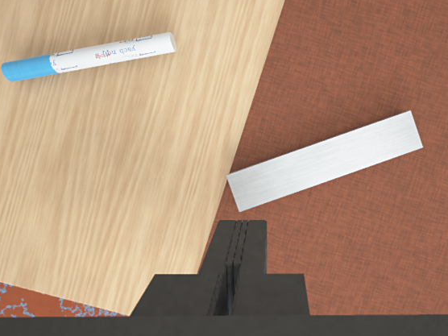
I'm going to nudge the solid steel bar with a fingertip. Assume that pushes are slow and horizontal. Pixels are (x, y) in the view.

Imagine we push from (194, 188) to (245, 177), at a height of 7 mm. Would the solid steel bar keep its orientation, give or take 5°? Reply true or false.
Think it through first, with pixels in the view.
In the view, it goes mostly right.
The center of mass is at (323, 160).
The push's line passes through the center of mass.
Pushing right, through the center of mass, slides it with almost no turn.
Answer: true
